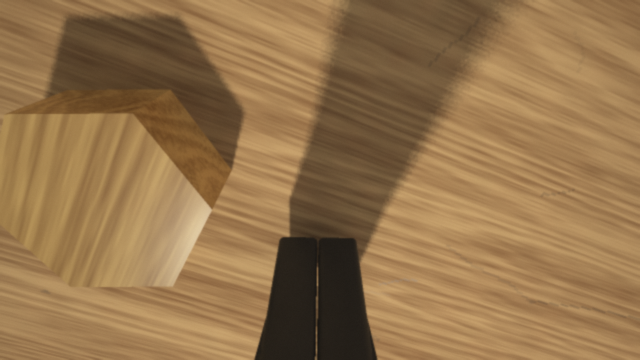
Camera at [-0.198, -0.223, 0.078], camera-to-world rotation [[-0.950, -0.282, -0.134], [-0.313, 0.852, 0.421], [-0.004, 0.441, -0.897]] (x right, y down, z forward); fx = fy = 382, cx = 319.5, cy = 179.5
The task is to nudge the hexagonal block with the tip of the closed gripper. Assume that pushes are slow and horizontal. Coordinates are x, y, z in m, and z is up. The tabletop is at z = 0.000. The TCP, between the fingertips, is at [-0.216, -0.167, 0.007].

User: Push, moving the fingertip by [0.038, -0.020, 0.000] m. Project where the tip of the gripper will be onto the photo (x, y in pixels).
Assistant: [165, 151]

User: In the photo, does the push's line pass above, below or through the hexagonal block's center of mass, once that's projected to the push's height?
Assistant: Above it

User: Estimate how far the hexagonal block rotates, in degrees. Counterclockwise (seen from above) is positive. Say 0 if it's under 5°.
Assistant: 34
